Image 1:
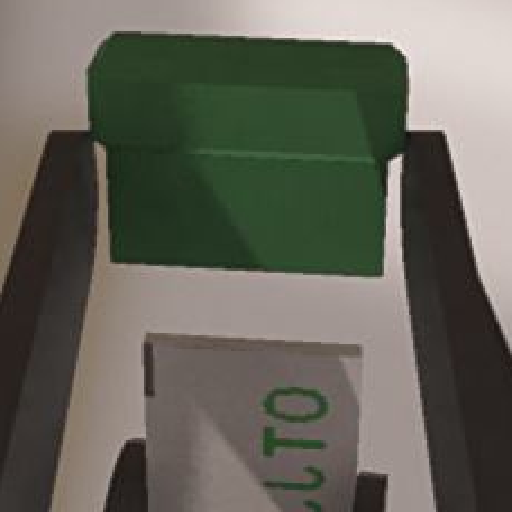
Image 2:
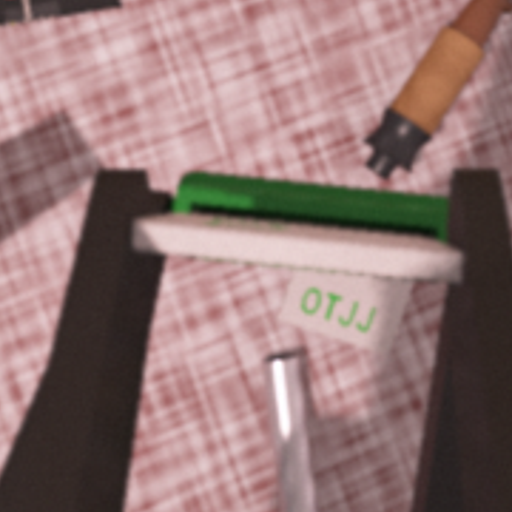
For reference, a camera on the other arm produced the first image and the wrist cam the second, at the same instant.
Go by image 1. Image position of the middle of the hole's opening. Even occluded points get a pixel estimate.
[248, 254]
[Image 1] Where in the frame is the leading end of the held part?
[252, 343]
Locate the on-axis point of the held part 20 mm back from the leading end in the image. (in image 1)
[252, 484]
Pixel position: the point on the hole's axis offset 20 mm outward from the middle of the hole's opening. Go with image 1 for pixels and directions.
[247, 405]
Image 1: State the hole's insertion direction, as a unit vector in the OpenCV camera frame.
[0.01, -0.94, -0.35]
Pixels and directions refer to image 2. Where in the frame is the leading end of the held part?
[305, 237]
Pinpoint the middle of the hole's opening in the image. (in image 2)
[312, 231]
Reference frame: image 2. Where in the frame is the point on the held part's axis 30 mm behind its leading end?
[297, 251]
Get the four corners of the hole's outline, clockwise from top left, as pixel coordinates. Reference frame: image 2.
[190, 201], [438, 227], [435, 261], [186, 235]
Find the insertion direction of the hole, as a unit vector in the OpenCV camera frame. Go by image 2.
[-0.04, 0.15, 0.99]
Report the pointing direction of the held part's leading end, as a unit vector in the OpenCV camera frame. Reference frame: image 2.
[-0.04, 0.16, 0.99]
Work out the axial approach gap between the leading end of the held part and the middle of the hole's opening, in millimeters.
11.4 mm
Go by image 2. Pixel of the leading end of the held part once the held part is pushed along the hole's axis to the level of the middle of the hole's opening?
[306, 233]
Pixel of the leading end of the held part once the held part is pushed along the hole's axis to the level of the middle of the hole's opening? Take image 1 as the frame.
[253, 256]
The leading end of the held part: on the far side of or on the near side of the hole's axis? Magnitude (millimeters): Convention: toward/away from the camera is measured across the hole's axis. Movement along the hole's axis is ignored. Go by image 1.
near side, 0.3 mm
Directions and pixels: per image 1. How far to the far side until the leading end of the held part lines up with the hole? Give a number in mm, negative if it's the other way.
0.3
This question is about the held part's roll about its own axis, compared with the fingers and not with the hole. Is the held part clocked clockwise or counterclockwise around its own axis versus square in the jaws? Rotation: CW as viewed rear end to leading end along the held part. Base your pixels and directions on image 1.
clockwise
